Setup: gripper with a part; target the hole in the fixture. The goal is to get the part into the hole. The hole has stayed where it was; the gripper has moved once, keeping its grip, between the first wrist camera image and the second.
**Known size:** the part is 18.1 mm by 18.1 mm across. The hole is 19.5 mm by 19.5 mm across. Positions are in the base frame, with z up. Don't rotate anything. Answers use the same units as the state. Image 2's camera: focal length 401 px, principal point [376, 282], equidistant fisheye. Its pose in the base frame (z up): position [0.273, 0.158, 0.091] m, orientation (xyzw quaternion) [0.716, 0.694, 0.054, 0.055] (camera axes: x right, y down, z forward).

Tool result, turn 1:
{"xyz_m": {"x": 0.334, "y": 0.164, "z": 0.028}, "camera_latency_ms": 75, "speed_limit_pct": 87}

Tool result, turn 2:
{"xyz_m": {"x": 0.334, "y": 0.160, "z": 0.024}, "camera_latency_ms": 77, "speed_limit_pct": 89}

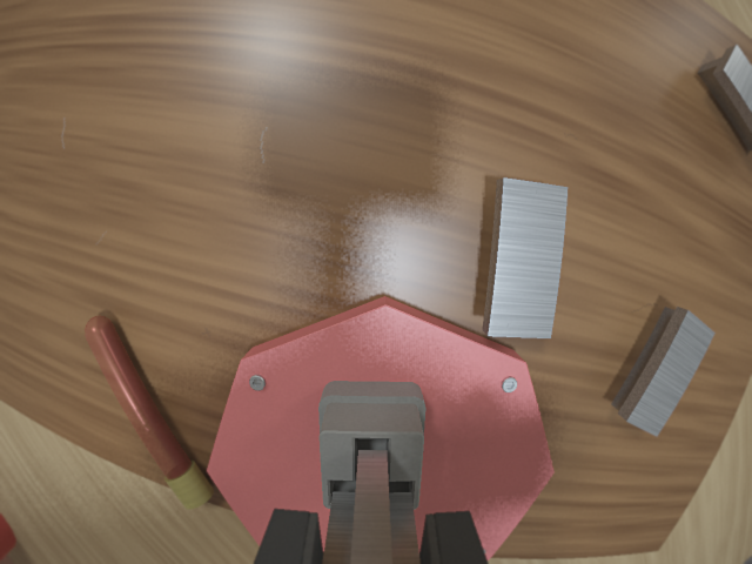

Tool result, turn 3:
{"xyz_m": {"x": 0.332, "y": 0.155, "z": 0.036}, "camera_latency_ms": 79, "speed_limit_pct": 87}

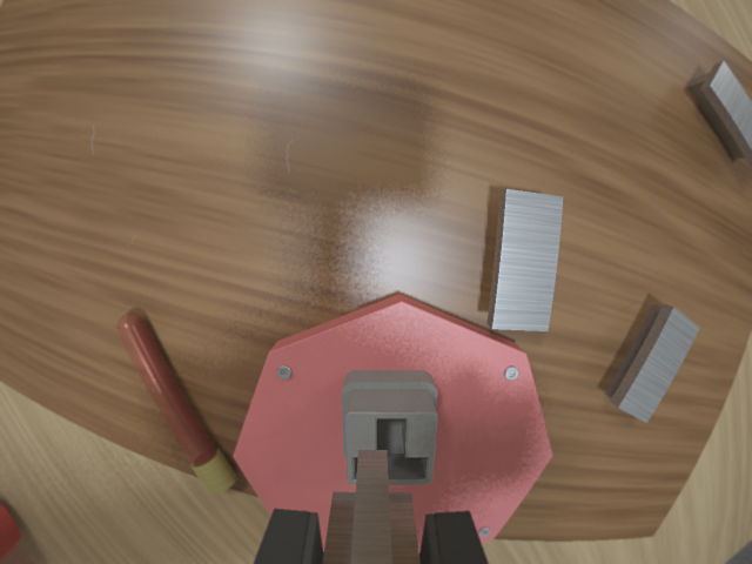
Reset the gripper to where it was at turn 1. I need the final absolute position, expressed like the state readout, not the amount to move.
{"x": 0.334, "y": 0.164, "z": 0.028}
